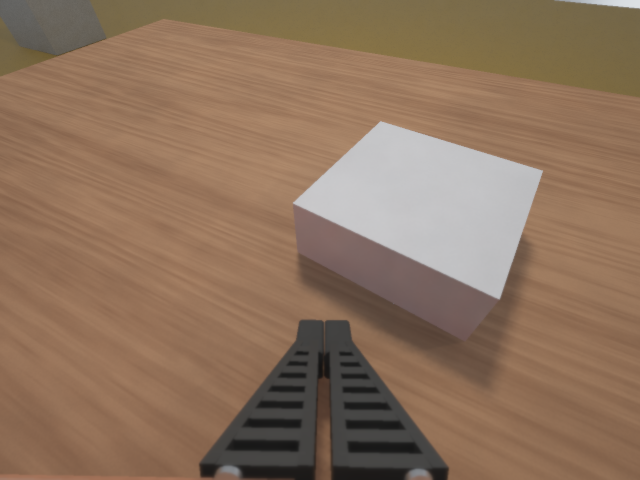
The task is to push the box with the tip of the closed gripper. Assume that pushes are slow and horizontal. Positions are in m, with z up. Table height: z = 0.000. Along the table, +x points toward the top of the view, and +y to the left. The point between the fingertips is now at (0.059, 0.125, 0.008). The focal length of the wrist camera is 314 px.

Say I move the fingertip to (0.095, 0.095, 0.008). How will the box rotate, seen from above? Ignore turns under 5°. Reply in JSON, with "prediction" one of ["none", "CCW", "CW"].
{"prediction": "none"}
